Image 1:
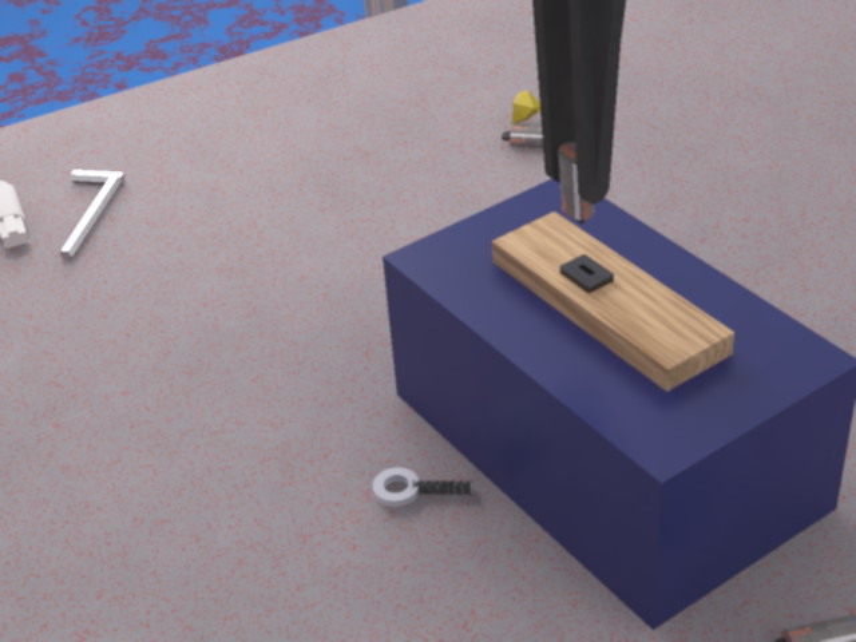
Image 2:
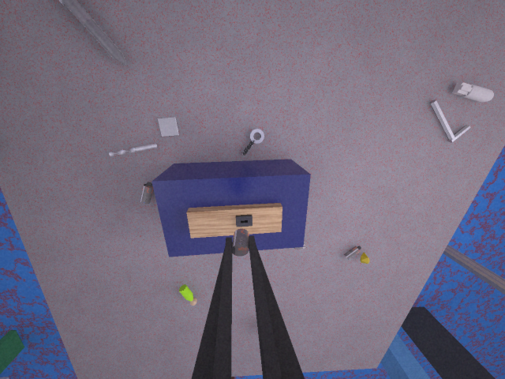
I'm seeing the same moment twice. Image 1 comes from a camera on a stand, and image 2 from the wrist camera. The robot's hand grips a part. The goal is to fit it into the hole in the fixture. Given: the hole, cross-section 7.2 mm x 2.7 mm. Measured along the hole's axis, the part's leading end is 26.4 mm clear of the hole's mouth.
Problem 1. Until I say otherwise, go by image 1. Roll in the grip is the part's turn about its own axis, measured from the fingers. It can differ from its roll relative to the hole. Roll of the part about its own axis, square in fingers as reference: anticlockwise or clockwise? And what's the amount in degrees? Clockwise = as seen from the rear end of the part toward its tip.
Can't tell exactly from this view: somewhere between 5 degrees clockwise and 25 degrees anticlockwise. A closer look or another angle would help.
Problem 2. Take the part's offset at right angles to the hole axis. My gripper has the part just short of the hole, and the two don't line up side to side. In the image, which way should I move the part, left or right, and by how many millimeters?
Right, 3.0 mm
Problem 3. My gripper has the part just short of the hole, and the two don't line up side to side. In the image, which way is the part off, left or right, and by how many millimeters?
Left, 3.0 mm
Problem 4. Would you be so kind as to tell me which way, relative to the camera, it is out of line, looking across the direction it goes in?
Toward the camera
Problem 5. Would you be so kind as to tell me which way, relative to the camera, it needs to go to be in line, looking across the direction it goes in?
Away from the camera
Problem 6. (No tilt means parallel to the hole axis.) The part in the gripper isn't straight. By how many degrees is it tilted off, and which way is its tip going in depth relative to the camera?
7°, tip away from the camera
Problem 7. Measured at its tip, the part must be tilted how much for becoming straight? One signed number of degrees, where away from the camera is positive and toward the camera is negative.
-7°
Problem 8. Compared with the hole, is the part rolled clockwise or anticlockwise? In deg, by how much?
Unclear from this view: somewhere between 20 degrees clockwise and 10 degrees anticlockwise. A closer look or another angle would help.
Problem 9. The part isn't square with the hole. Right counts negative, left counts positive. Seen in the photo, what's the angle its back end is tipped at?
2°
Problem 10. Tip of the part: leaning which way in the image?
Right
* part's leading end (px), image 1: [578, 220]
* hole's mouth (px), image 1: [586, 269]
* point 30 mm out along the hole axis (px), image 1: [587, 200]
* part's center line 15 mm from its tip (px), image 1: [576, 187]
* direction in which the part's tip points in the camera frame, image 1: [0.12, 0.69, 0.71]
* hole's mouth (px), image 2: [244, 221]
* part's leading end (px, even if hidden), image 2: [241, 230]
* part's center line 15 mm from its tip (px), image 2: [240, 239]
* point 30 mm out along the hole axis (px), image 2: [245, 239]
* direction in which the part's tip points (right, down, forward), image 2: [-0.02, -0.26, 0.96]
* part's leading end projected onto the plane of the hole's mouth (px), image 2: [240, 215]
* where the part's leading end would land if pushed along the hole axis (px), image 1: [578, 281]
